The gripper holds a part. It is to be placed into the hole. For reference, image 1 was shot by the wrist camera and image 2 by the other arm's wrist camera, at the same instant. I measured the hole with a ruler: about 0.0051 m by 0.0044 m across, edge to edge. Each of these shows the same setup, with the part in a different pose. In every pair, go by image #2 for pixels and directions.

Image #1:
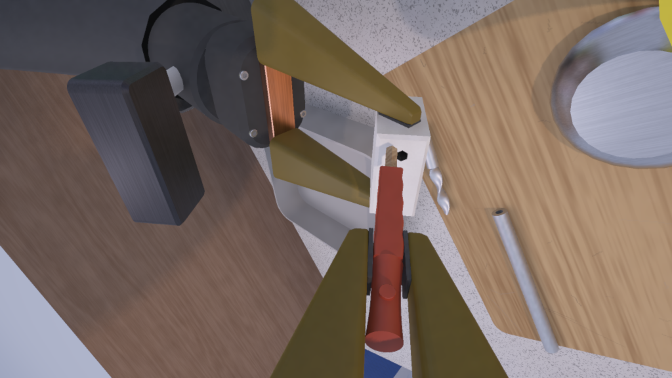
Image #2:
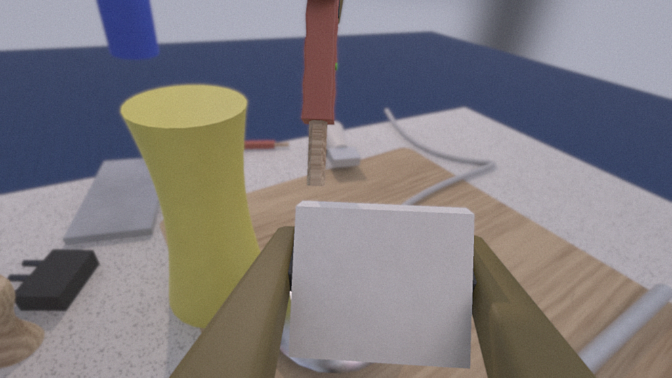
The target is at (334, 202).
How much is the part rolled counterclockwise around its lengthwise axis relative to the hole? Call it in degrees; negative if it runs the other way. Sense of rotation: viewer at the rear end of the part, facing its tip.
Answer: 0

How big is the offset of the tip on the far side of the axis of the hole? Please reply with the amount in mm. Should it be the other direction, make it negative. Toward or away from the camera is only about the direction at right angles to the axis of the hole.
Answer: -4.1

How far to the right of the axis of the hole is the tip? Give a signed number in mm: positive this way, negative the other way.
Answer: -4.8

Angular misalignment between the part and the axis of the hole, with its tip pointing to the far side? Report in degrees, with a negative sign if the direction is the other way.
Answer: 3

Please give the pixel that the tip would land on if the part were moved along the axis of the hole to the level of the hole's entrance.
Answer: (315, 201)

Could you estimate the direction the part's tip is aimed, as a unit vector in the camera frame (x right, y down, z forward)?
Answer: [-0.04, 1.00, 0.00]

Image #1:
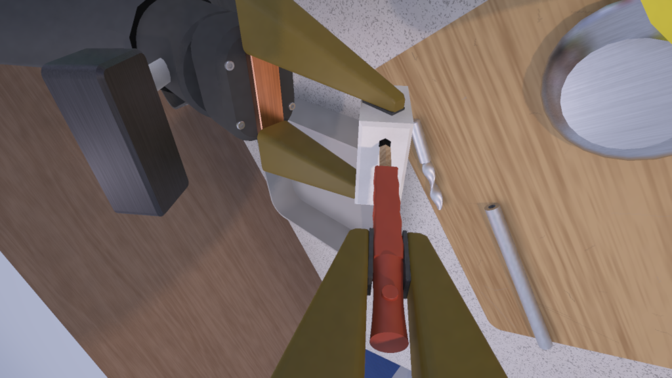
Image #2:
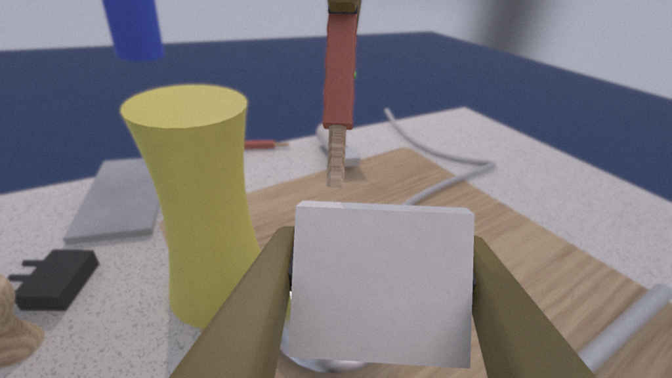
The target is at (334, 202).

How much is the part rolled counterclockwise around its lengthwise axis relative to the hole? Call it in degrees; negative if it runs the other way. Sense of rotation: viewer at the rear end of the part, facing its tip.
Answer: 0

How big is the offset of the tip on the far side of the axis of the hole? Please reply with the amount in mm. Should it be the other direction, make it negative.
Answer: 0.0

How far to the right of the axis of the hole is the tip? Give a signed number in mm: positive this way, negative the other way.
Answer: 0.0

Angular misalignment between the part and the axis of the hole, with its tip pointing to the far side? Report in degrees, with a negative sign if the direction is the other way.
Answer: 0

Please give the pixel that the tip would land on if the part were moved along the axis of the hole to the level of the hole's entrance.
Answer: (334, 202)

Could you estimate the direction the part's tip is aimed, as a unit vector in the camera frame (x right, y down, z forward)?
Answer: [-0.04, 1.00, -0.04]

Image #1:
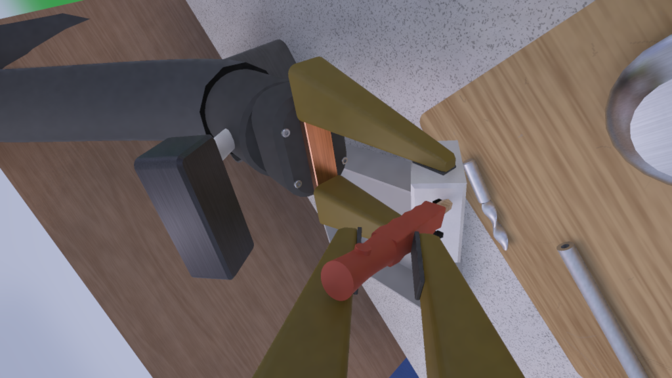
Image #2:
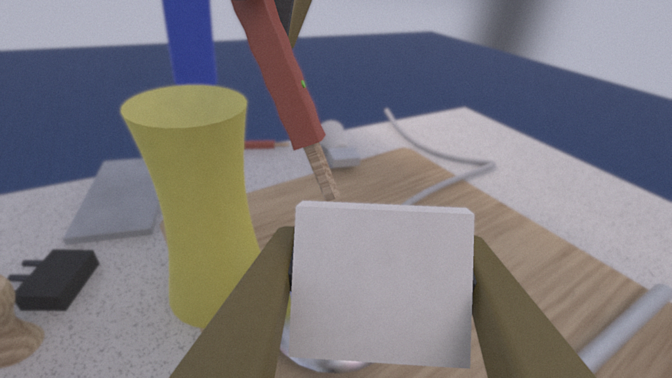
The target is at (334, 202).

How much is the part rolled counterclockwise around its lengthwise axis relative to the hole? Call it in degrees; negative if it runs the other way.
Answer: -9

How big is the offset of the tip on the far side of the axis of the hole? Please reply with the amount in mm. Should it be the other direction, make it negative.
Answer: 2.9

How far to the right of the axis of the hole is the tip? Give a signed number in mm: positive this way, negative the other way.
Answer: -0.6

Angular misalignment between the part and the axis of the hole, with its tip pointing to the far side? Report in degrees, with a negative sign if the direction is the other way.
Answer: 22

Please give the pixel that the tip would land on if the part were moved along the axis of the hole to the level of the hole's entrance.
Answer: (332, 202)

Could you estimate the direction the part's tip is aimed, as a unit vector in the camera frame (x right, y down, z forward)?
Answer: [0.35, 0.88, 0.31]
